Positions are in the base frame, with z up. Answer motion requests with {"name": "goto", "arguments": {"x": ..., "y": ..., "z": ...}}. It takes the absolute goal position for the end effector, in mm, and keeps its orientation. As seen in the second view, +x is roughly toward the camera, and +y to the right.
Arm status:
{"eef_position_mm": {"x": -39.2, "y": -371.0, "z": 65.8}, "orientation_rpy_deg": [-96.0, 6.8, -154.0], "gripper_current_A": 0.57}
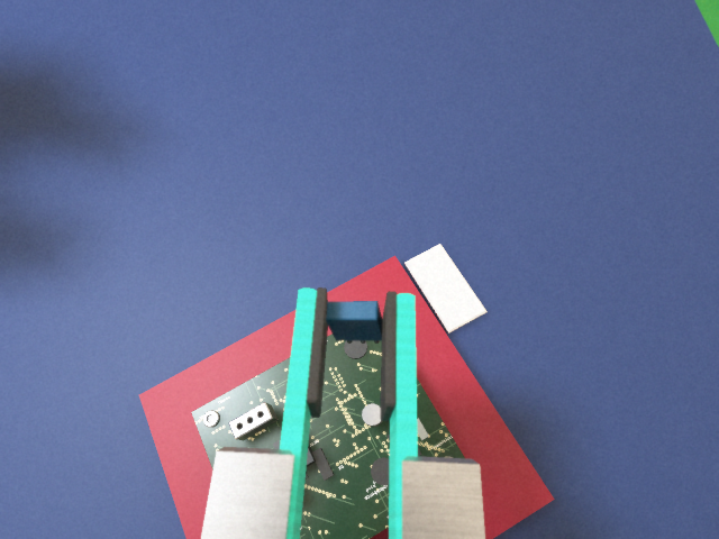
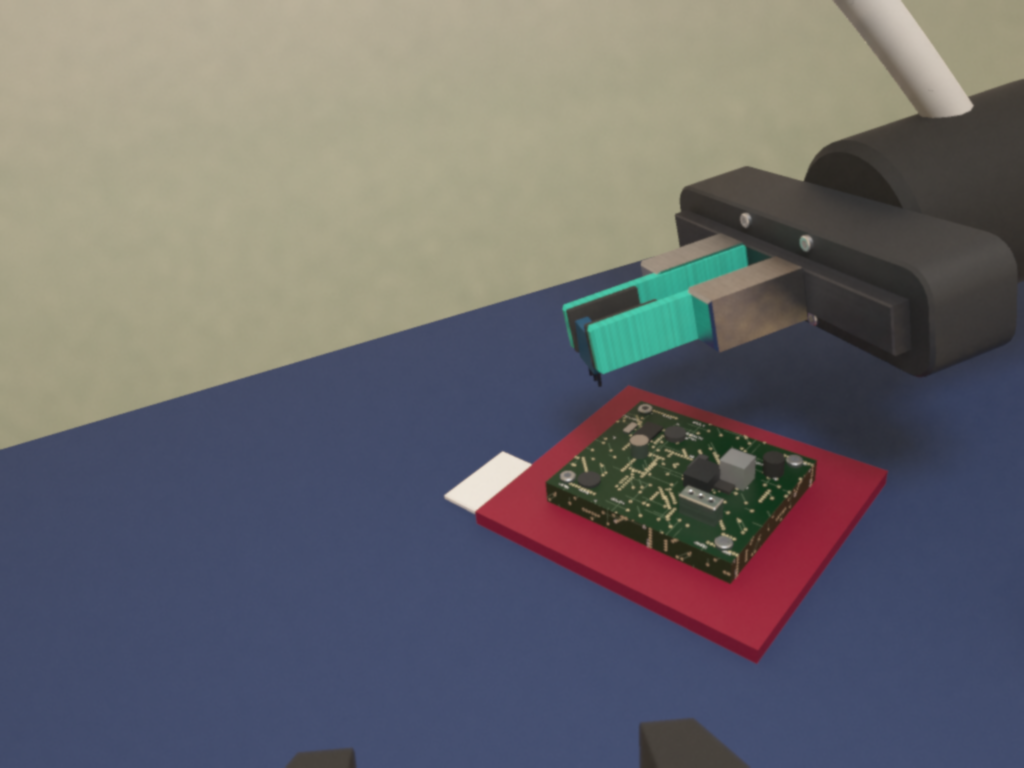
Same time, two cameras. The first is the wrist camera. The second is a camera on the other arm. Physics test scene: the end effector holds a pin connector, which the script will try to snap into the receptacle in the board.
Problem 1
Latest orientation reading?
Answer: [-96.0, 6.8, -154.0]
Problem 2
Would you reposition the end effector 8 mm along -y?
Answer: {"name": "goto", "arguments": {"x": -39.2, "y": -379.0, "z": 65.8}}
